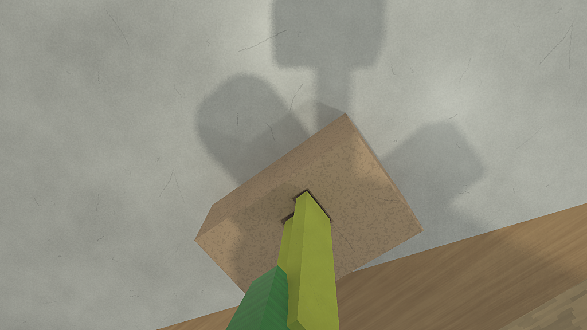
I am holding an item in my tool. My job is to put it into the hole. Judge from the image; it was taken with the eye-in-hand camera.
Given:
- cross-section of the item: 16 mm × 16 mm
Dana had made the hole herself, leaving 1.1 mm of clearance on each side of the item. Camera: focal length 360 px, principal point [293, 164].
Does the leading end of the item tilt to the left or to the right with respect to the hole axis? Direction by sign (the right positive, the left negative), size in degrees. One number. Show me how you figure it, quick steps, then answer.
Leading end at [303, 215]
50 mm back along its center line: [297, 286]
If it were straight, that would be at [304, 298]
The difference has a component of 6.7 px to the left
At about 3.42 px/mm, that's 6.7 / 3.42 = 2.0 mm
Its rear end leans asin(2.0 / 50) = 2° that way, so its leading end points to the right
Answer: 2

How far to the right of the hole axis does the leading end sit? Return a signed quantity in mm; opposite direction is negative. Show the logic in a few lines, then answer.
Leading end at [303, 215], hole at [302, 216]
Gap along the axis ≈ 1.0 mm
Pushed straight in, it lands at [303, 214]
Its miss has a component of 1.3 px to the right
Scale that way ≈ 2.34 px/mm
Offset = 1.3 / 2.34 = 0.6 mm
Answer: 0.6

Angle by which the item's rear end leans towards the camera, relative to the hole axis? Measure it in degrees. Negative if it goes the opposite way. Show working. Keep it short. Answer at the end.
Leading end at [303, 215]
50 mm back along its center line: [297, 286]
If it were straight, that would be at [304, 298]
The difference has a component of 11.5 px nearer to the camera
At about 2.77 px/mm, that's 11.5 / 2.77 = 4.2 mm
Its rear end leans asin(4.2 / 50) = 5° that way, so its leading end points further from the camera
Answer: 5
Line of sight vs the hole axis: 29 degrees
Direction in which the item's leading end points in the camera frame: [0.06, -0.27, 0.96]
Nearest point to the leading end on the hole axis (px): [302, 217]
